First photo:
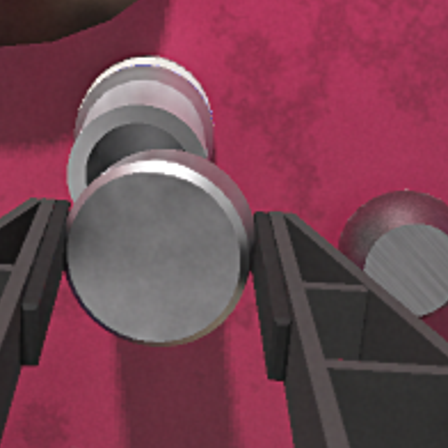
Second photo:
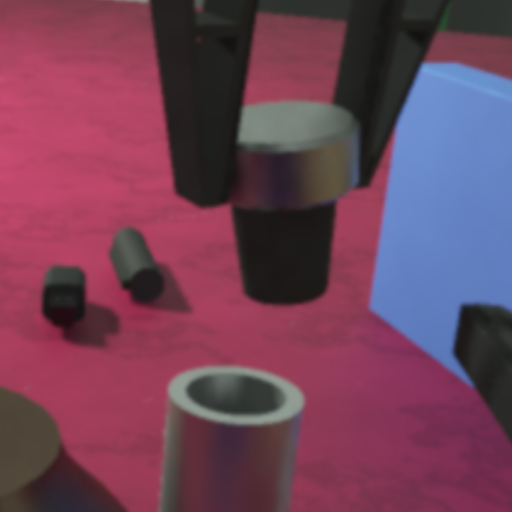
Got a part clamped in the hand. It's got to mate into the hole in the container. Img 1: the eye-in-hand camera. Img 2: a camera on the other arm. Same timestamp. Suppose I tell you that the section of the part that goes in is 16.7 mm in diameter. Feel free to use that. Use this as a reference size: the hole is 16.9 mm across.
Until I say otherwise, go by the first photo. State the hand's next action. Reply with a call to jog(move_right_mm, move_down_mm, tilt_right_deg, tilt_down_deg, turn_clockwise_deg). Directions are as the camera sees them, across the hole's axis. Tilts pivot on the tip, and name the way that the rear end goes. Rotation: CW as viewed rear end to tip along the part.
jog(-7.9, -0.7, 9, 1, 0)
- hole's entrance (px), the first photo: (138, 175)
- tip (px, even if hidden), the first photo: (188, 207)
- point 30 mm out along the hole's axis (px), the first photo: (130, 223)
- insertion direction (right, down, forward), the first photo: [0.02, -0.31, 0.95]
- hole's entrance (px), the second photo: (235, 393)
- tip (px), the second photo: (285, 287)
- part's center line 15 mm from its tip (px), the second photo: (283, 201)
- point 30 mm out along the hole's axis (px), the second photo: (253, 220)
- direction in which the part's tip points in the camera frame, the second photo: [0.09, 0.88, 0.47]
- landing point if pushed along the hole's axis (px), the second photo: (273, 385)
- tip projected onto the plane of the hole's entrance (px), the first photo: (187, 180)

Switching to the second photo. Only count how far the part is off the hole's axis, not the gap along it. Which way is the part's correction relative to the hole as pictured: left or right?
Left

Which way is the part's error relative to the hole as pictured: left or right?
Right

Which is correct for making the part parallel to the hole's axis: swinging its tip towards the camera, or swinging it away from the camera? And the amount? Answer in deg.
6° towards
